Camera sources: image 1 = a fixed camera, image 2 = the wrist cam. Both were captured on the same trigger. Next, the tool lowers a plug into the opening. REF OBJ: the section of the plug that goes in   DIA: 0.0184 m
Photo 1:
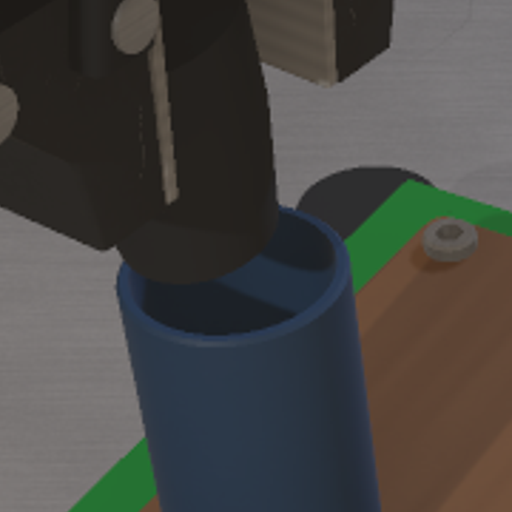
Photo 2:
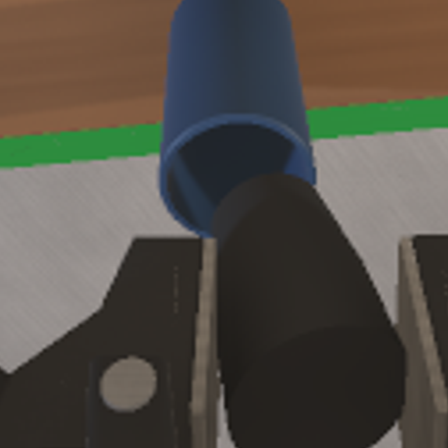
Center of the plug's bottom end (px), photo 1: (197, 224)
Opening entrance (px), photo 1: (232, 269)
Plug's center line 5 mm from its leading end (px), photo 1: (184, 183)
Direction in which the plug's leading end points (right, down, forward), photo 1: [0.12, 0.62, 0.78]
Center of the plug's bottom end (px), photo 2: (267, 220)
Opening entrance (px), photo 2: (237, 181)
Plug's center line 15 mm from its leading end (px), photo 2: (298, 320)
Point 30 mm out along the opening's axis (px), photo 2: (246, 390)
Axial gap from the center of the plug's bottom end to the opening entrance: 7.4 mm
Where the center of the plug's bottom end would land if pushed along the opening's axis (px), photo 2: (264, 179)
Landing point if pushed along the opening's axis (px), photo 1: (209, 291)
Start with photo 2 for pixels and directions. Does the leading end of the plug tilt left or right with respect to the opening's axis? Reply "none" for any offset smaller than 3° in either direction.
Left
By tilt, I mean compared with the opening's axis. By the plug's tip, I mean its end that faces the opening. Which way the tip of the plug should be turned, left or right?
It should be turned to the right.
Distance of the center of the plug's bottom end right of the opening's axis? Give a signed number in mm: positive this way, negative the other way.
3.6
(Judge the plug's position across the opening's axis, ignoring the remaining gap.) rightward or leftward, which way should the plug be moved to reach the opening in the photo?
leftward
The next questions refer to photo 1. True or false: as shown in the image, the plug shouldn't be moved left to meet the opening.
True
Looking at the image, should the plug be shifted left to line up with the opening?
No
